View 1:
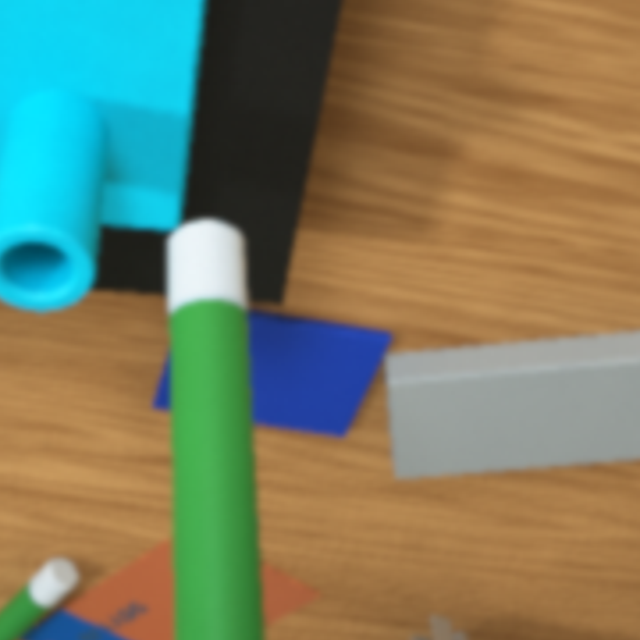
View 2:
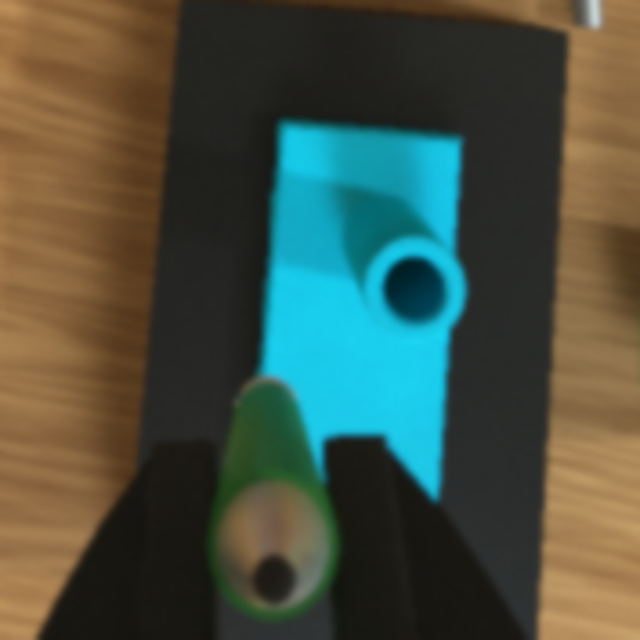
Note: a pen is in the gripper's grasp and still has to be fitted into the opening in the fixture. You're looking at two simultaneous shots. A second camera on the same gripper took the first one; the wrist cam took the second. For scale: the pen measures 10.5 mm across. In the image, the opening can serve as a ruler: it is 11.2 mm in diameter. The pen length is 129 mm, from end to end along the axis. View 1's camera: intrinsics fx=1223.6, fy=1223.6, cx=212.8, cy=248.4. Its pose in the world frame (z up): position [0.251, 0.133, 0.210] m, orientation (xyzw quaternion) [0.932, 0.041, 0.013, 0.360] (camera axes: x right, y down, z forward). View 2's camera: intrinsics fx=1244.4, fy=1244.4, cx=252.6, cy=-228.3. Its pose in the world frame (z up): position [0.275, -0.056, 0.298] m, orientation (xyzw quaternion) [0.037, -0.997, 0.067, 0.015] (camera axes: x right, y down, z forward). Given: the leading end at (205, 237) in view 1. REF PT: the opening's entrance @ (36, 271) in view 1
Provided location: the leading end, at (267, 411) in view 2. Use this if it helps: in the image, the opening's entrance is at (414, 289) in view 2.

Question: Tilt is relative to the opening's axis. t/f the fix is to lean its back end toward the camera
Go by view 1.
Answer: true
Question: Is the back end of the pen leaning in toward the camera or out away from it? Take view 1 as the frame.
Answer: away
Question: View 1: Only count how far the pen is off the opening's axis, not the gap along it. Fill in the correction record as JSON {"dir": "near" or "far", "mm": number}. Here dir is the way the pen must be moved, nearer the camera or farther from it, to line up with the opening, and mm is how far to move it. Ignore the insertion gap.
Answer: {"dir": "far", "mm": 19.0}
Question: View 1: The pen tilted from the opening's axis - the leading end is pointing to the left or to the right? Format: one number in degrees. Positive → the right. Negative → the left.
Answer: -4
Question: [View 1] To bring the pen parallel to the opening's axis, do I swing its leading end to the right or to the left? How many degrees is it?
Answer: Right, 4°
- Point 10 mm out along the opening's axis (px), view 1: (28, 317)
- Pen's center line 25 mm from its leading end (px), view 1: (211, 399)
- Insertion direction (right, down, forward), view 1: [0.01, -0.67, 0.74]
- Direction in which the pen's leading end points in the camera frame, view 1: [-0.03, -0.84, 0.55]
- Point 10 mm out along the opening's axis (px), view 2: (424, 305)
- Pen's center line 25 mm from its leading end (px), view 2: (268, 427)
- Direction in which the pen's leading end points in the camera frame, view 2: [0.01, 0.38, 0.93]
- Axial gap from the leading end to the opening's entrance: 9.9 mm
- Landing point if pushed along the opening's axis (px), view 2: (264, 389)
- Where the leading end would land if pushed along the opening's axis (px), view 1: (206, 192)
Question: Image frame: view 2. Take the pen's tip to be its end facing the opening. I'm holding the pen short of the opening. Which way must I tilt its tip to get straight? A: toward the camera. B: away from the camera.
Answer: A
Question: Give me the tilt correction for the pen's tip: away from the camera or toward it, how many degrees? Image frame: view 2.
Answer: Toward the camera, 15°
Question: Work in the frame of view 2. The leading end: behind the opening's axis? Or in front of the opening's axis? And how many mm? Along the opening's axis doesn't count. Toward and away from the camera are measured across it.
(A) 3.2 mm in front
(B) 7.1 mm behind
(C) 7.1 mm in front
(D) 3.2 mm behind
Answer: B
